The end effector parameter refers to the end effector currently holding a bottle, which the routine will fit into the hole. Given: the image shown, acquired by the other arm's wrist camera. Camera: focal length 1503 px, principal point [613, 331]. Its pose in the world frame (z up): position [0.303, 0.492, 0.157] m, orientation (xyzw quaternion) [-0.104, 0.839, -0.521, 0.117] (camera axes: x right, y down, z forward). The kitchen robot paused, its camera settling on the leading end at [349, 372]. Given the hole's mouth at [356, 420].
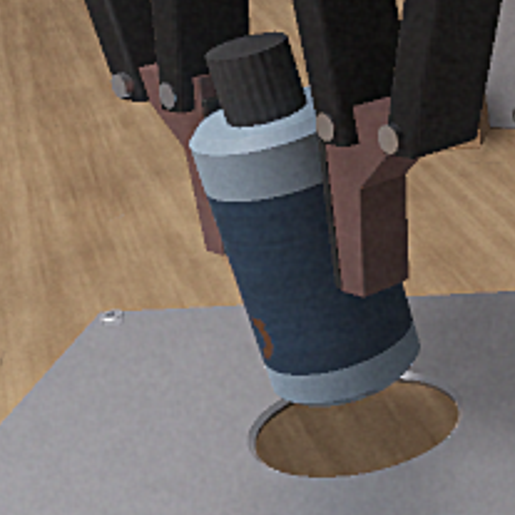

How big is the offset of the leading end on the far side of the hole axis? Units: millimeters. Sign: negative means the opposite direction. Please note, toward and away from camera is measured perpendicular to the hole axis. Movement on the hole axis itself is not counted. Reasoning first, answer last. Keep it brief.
Leading end at [349, 372], hole at [356, 420]
Gap along the axis ≈ 7.5 mm
Pushed straight in, it lands at [355, 407]
Its miss has a component of 13.6 px away from the camera
Scale that way ≈ 2.4 px/mm
Offset = 13.6 / 2.4 = 5.7 mm
Answer: 5.7

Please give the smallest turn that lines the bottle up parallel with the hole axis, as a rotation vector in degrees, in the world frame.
[3, -5, 0]

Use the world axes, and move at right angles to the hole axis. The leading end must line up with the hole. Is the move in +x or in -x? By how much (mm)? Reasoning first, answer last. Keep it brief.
Move right ≈ -0.3 mm, along [-0.86, -0.51, 0.00]
Move away from the camera ≈ -5.6 mm, along [0.51, -0.86, 0.00]
x: -0.3 × -0.86 + -5.6 × 0.51 = -2.6 mm
Answer: 2.6 mm -x

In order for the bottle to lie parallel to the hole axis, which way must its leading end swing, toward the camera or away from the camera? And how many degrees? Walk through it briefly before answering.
If it were straight, the bottle would be seen about 64° from end-on
It's seen about 64° from end-on
Its back end leans 64 - 64 = 0°
Answer: 0°

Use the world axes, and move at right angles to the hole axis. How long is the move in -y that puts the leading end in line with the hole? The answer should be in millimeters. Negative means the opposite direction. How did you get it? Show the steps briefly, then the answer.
Move right ≈ -0.3 mm, along [-0.86, -0.51, 0.00]
Move away from the camera ≈ -5.6 mm, along [0.51, -0.86, 0.00]
y: -0.3 × -0.51 + -5.6 × -0.86 = 5.0 mm
Answer: -5.0

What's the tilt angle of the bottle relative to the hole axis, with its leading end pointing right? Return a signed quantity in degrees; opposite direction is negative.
6

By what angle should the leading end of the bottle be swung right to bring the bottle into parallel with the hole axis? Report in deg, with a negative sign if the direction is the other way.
-6
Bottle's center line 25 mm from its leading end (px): [311, 254]
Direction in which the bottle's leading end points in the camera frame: [0.19, 0.87, 0.45]
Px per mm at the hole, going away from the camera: 2.4
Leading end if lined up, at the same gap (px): [350, 385]
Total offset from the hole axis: 5.7 mm
